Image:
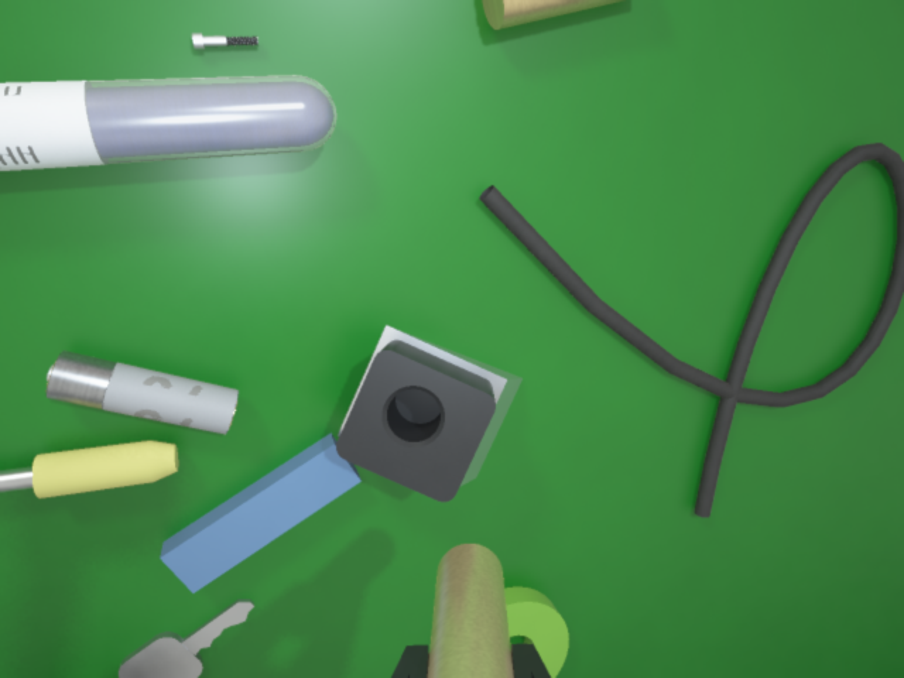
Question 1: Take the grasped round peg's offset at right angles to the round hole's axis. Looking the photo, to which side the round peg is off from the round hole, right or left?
Right
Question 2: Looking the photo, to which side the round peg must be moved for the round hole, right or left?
Left
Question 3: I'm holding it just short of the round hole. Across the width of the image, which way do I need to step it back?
To the left.
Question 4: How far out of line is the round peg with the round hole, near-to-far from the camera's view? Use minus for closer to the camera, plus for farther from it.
+28 mm
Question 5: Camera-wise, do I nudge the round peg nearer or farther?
nearer
